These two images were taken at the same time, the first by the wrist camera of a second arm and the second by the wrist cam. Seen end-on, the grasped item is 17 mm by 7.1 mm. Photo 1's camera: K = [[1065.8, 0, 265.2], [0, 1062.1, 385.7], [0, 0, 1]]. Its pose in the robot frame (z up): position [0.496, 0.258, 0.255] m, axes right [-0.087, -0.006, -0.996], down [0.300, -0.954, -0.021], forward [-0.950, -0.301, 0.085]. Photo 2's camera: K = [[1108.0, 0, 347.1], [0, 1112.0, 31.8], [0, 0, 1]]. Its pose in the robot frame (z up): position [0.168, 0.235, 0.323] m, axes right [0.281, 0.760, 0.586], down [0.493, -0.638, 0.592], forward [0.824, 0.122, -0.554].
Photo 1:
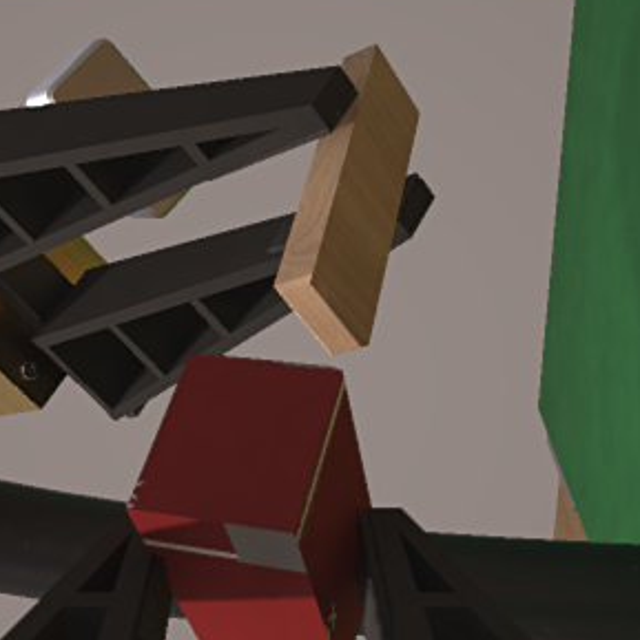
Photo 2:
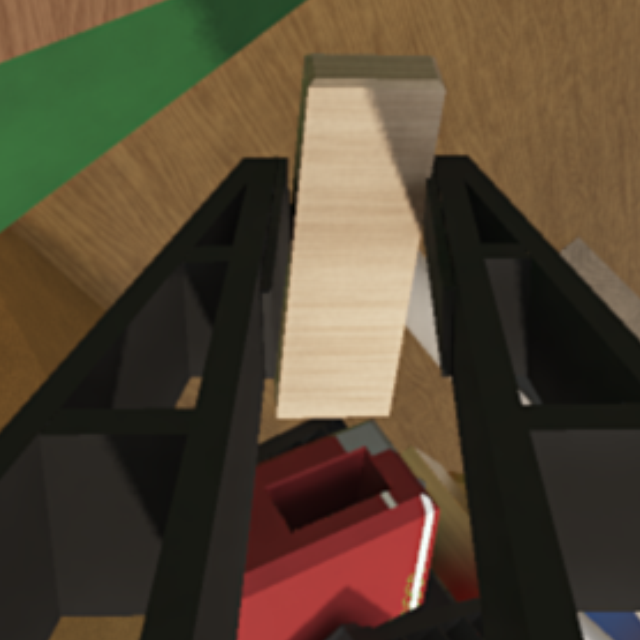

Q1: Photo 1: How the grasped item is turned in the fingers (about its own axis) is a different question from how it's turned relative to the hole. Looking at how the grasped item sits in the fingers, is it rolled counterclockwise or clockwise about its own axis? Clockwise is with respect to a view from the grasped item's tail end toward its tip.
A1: Counterclockwise
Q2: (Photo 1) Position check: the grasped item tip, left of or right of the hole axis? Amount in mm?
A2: 0 mm
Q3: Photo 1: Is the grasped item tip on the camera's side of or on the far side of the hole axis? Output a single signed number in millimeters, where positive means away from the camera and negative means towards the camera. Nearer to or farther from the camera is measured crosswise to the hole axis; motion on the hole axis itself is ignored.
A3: 2
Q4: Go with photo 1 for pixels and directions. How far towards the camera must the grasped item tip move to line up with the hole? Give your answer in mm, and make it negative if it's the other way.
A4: 2
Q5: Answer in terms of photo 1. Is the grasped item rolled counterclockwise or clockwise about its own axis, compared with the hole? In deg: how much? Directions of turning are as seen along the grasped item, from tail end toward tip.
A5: Clockwise, 24 degrees
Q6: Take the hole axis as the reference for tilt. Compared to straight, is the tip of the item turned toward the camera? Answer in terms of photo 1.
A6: Yes
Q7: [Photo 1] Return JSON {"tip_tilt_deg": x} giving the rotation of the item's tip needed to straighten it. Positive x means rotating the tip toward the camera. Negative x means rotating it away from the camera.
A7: {"tip_tilt_deg": -3}
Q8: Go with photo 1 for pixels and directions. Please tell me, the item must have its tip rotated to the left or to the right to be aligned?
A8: To the left.
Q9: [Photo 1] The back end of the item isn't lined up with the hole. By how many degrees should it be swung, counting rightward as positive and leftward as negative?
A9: +3°
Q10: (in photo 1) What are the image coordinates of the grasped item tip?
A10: (321, 320)
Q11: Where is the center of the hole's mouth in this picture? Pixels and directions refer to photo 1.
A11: (285, 418)
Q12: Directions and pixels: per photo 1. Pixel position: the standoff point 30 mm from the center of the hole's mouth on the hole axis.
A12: (335, 267)
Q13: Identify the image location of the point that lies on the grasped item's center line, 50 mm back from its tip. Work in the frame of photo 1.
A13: (373, 121)
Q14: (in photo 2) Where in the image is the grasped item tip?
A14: (330, 401)
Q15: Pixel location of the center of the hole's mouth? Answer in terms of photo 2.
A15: (329, 487)
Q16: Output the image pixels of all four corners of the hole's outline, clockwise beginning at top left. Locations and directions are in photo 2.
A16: (266, 488), (364, 448), (391, 486), (291, 530)
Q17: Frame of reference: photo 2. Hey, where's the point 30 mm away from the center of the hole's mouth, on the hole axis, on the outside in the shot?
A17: (346, 350)
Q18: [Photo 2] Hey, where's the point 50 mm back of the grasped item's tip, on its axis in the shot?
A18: (364, 141)
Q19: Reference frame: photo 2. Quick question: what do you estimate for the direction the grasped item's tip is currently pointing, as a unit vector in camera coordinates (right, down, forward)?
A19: [-0.10, 0.85, 0.52]
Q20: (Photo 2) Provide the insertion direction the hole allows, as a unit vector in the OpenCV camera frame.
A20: [-0.09, 0.88, 0.47]
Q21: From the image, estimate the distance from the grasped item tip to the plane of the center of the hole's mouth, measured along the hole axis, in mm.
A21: 21 mm
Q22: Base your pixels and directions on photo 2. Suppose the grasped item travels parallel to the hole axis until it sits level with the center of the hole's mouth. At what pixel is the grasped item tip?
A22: (319, 493)
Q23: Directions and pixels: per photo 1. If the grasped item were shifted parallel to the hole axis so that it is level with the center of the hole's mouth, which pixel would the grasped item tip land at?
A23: (286, 426)
